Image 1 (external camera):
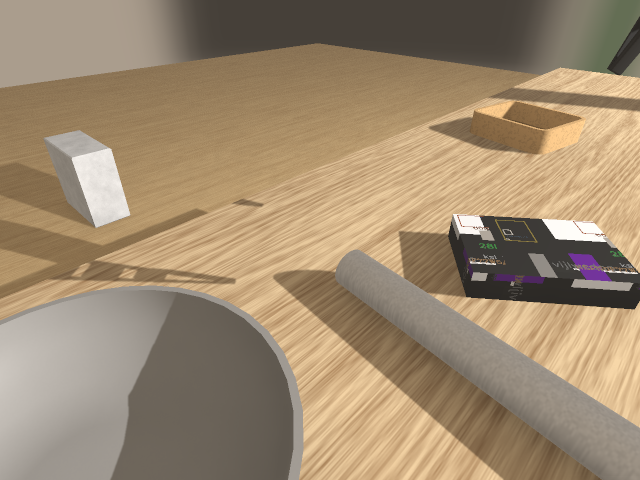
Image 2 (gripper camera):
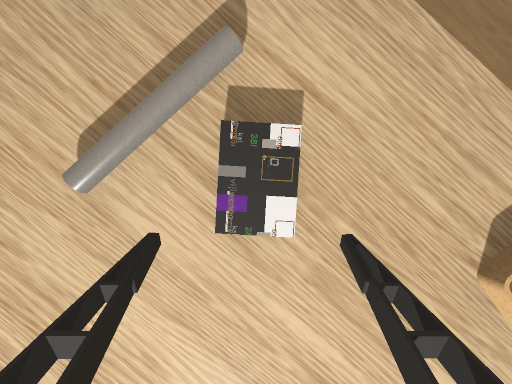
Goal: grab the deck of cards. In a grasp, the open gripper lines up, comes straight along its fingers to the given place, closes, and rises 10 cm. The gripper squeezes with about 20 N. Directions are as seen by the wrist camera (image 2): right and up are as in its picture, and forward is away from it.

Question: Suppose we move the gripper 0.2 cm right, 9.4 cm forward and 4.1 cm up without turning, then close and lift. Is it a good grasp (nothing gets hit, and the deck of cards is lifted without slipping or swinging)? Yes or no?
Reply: Yes

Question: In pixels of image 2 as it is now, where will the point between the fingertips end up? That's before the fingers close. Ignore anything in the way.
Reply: (255, 168)

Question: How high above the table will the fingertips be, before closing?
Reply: 1.4 cm

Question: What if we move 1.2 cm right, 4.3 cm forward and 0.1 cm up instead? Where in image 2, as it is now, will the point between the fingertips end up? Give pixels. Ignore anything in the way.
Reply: (270, 224)

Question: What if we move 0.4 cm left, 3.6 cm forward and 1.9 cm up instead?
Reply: (245, 195)
